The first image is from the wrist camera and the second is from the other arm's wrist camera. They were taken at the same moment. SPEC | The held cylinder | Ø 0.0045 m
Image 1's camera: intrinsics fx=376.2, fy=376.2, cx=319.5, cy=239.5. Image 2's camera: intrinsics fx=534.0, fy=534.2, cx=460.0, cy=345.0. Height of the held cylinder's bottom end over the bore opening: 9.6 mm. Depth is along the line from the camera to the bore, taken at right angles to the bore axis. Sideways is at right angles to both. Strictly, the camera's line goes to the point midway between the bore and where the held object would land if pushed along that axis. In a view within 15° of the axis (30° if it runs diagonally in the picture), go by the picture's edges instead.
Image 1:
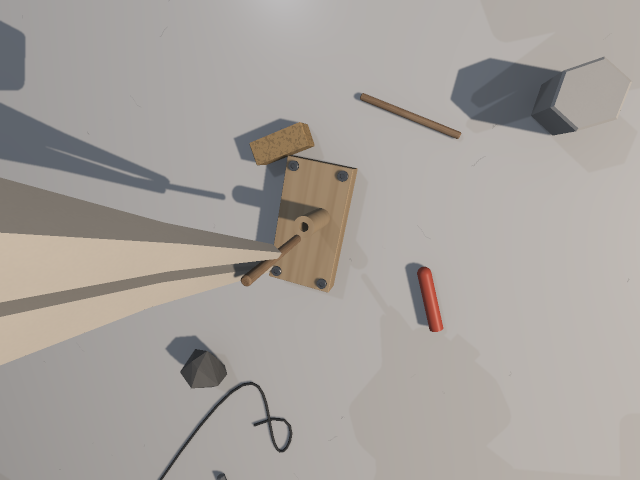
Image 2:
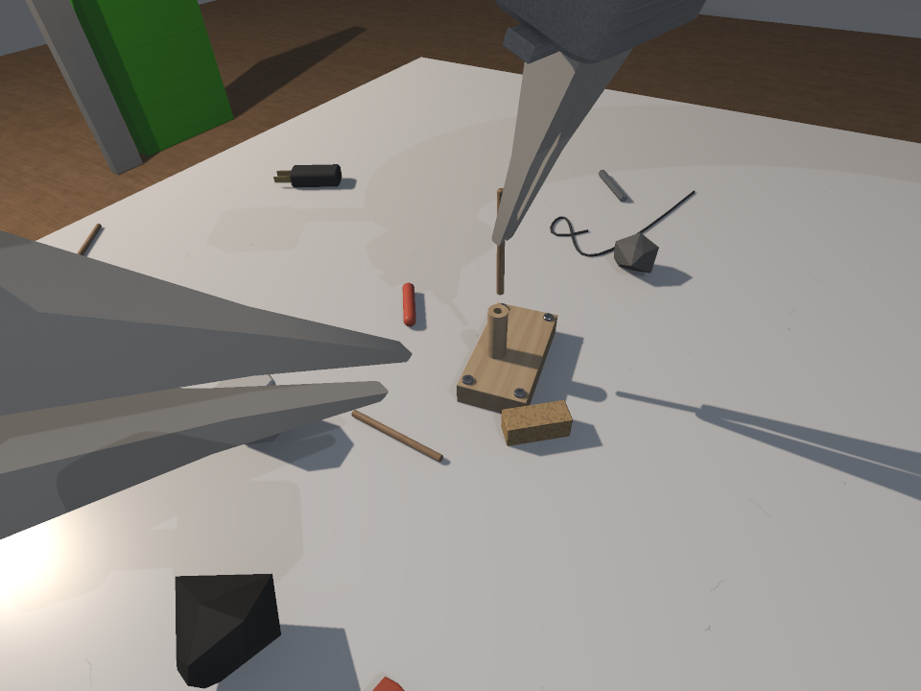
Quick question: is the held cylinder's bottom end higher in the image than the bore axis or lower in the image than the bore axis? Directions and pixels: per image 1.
Lower

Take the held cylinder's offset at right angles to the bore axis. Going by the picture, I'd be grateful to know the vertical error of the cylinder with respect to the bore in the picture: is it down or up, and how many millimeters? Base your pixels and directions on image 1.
Down, 3.7 mm

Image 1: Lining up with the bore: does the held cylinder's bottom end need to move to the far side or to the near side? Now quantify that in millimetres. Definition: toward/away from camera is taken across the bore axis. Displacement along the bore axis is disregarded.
Near side, 2.9 mm

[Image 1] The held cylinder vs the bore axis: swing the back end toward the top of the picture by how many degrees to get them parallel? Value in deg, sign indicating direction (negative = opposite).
+3
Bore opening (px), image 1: (303, 227)
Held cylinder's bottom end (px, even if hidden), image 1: (297, 238)
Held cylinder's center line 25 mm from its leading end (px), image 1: (281, 251)
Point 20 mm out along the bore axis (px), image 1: (291, 233)
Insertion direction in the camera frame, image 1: [0.27, -0.20, 0.94]
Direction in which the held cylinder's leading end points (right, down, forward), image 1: [0.24, -0.25, 0.94]
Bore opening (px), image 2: (498, 310)
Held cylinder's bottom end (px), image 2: (500, 293)
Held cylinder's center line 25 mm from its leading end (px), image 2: (500, 257)
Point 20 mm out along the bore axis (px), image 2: (499, 284)
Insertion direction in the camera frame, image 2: [0.02, 0.72, 0.69]
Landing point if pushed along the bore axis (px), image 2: (499, 305)
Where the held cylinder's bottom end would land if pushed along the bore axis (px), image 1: (302, 235)

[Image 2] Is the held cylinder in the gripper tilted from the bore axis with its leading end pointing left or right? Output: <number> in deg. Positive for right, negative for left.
+1
